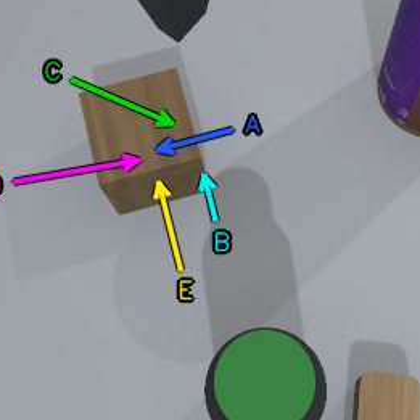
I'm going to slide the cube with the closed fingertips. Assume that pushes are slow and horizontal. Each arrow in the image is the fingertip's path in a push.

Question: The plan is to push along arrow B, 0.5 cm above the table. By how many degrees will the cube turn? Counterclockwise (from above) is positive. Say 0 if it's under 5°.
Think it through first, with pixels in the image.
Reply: The push goes from (215, 220) to (204, 175).
In the image, it goes mostly up.
The center of mass is at (147, 144). Projected to the push's height, it's at (152, 157).
The push's line passes right of the center of mass.
Pushing up, right of the center of mass, turns it counterclockwise.
Answer: 22
